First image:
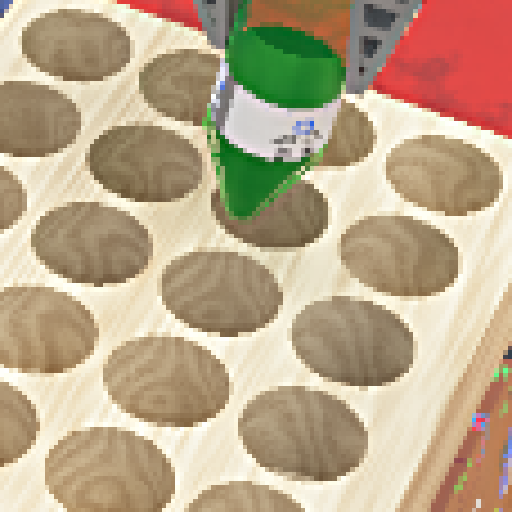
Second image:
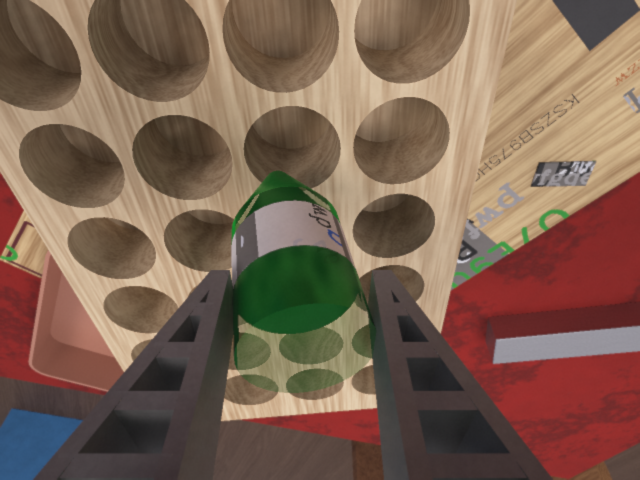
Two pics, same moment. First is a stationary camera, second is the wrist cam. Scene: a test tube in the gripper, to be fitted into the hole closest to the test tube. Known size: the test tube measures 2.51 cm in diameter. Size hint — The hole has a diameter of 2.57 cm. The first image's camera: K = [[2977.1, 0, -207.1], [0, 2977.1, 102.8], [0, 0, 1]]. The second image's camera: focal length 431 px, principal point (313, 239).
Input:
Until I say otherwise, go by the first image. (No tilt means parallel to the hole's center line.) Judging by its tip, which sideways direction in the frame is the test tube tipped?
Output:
Left
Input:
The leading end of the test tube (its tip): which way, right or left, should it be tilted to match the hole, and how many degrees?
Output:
Right, 6°
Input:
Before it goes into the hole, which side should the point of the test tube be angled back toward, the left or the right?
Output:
It should be angled back toward the right.
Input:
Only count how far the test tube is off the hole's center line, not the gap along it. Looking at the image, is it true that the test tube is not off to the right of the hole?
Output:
Yes
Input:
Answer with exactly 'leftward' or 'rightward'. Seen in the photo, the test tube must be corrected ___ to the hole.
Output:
rightward
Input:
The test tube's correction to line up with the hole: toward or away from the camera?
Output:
Away
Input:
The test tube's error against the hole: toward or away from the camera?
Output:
Toward
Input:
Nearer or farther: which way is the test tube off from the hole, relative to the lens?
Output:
Nearer
